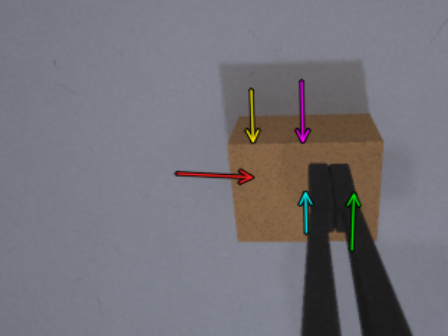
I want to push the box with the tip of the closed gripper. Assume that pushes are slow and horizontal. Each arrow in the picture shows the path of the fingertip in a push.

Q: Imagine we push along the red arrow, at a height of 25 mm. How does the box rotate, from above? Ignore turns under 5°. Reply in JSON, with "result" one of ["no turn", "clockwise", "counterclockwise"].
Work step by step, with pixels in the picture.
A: The push goes from (177, 173) to (251, 177).
In the picture, it goes mostly right.
The center of mass is at (305, 176). Projected to the push's height, it's at (305, 182).
The push's line passes through the center of mass.
Pushing right, through the center of mass, slides it with almost no turn.
Answer: {"result": "no turn"}
